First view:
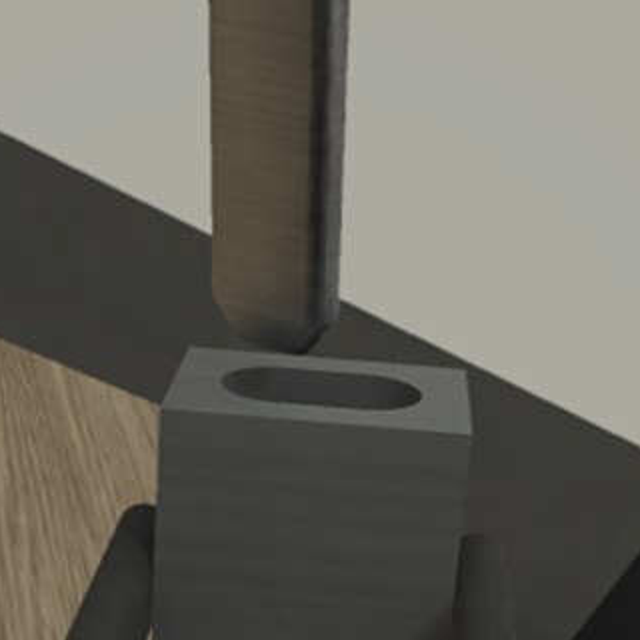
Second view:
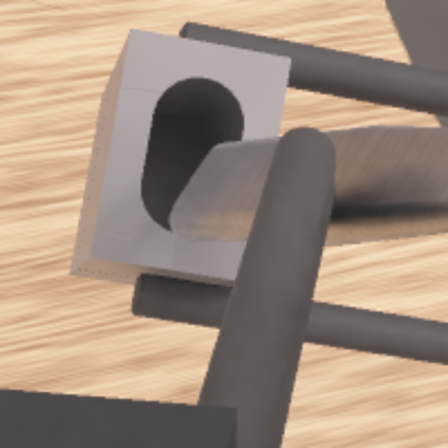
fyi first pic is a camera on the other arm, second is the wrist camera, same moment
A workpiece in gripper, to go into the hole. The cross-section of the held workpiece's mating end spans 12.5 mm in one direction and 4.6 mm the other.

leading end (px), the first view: (274, 342)
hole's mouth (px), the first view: (321, 387)
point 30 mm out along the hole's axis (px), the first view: (346, 59)
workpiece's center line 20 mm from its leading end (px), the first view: (276, 136)
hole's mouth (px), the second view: (192, 155)
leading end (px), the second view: (196, 191)
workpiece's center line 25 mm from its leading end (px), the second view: (272, 188)
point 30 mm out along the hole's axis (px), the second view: (225, 125)
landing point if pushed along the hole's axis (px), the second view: (192, 194)
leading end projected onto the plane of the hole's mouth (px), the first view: (271, 385)
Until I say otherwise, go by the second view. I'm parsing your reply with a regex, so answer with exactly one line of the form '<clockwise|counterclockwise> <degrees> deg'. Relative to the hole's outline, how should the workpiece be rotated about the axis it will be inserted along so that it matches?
counterclockwise 24 deg
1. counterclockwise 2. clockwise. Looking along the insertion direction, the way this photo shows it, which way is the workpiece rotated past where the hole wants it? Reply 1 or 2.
2
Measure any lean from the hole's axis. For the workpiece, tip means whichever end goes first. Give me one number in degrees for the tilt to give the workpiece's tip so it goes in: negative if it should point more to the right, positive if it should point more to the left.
-12°
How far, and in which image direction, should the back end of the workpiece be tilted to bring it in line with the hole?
12° to the left
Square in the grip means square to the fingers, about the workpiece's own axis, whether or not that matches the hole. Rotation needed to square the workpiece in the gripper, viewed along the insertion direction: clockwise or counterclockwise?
Counterclockwise
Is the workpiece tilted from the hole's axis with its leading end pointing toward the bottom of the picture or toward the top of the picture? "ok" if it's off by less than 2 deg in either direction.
up
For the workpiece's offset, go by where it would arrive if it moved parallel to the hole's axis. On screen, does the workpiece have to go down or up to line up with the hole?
Up
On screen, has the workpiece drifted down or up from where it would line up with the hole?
Down
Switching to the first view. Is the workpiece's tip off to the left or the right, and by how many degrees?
The right, 2°
